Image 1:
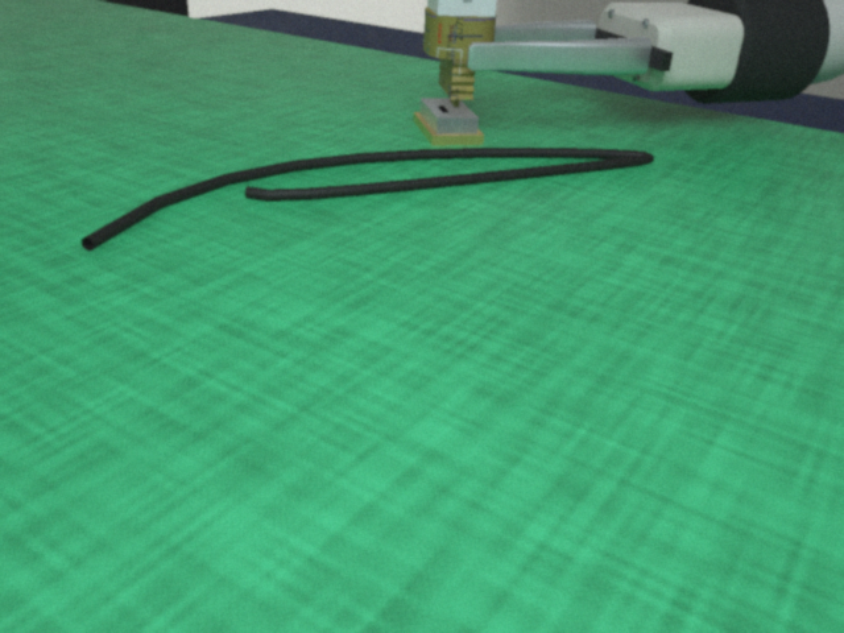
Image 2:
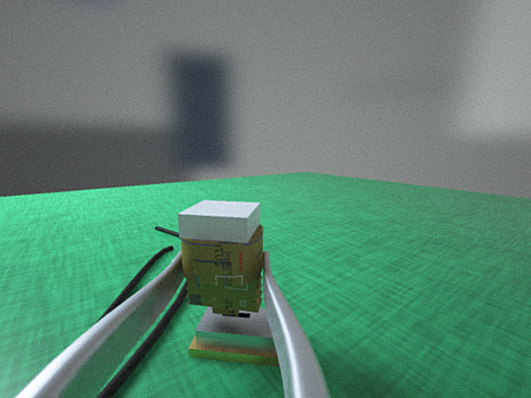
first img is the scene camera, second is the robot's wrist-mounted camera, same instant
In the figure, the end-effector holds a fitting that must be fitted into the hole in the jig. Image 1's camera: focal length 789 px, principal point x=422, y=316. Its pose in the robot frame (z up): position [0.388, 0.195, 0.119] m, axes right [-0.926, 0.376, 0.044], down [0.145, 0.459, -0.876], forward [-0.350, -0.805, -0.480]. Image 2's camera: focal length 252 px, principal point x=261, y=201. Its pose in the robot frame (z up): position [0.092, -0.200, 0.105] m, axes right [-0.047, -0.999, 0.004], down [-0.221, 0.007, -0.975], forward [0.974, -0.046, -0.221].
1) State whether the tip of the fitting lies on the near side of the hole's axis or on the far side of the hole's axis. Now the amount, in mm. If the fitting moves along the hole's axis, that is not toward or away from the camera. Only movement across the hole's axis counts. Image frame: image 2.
Near side, 3.3 mm
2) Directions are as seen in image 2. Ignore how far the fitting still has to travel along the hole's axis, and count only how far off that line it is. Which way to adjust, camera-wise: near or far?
Far.
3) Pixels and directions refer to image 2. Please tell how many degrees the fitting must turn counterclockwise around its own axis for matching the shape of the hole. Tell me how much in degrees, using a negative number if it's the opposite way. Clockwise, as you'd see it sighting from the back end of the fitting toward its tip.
3
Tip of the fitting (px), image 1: x=454, y=104
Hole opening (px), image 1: x=443, y=109
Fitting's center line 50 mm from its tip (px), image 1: x=460, y=3
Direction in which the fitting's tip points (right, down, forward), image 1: [-0.04, 0.88, 0.48]
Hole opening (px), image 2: x=236, y=314
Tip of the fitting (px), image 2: x=225, y=313
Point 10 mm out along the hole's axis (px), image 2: x=236, y=298
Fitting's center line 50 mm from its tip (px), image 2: x=223, y=222
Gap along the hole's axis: 3.8 mm
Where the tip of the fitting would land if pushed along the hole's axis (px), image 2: x=226, y=319
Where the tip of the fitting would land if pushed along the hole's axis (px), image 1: x=453, y=111
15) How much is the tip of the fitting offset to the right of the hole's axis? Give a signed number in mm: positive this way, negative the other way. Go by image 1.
5.7
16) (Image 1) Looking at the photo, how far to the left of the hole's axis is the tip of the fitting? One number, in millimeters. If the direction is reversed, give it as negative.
-5.7
